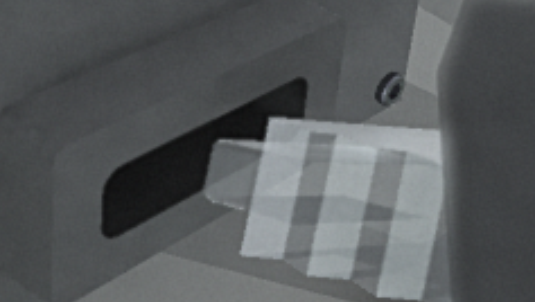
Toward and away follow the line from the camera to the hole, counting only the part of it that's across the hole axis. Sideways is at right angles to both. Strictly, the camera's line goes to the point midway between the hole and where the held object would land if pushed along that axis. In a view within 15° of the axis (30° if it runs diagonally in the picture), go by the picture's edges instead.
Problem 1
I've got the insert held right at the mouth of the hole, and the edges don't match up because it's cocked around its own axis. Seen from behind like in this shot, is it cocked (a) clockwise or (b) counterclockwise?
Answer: a
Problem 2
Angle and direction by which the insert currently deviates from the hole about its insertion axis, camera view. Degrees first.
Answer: 27° clockwise
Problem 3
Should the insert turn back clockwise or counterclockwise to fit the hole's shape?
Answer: counterclockwise
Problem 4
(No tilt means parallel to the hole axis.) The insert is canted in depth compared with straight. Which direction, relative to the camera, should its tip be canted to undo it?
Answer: Toward the camera
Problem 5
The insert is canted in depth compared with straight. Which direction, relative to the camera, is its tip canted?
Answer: Away from the camera
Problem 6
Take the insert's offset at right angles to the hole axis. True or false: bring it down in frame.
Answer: True
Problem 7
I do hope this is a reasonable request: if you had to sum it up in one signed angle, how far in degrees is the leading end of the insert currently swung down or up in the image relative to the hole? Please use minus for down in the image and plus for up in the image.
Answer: -13°
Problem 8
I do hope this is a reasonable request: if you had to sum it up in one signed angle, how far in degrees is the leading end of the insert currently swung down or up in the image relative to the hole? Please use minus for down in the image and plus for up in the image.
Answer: -13°
